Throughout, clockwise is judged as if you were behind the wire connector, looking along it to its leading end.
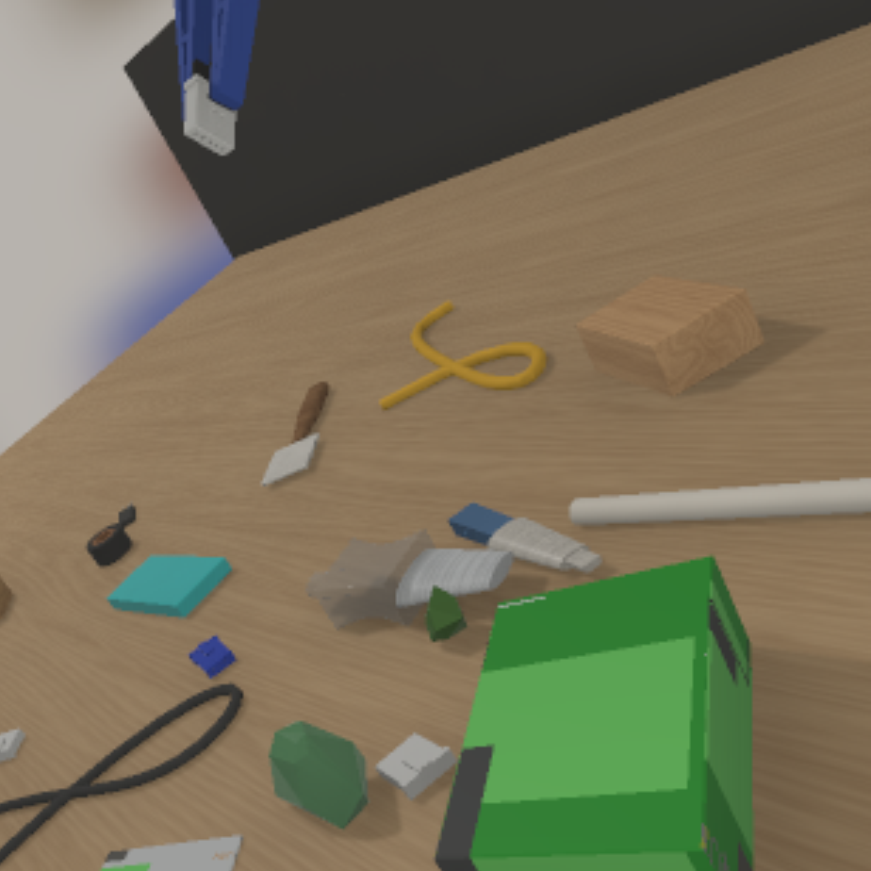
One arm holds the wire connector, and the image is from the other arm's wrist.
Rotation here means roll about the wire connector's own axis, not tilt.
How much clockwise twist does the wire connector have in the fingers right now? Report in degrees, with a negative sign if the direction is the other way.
-4.3
